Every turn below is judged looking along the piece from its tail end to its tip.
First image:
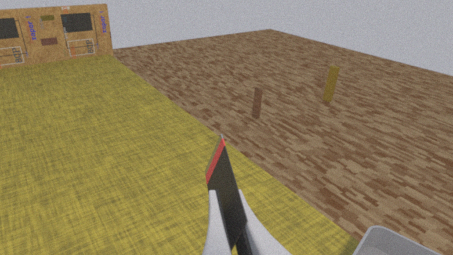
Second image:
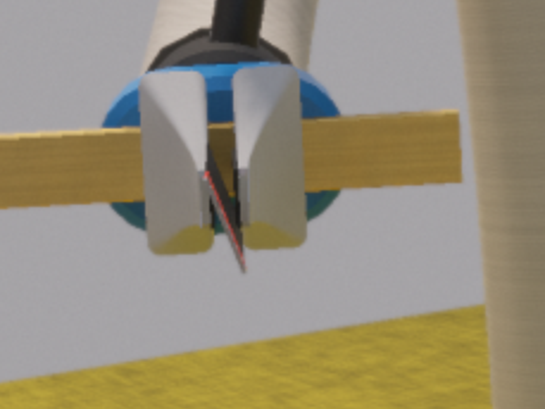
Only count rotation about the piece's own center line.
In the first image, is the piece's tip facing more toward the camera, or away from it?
Away
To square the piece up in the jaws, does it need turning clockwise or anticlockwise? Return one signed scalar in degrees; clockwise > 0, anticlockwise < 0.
-19
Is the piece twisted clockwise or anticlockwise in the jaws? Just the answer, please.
Clockwise
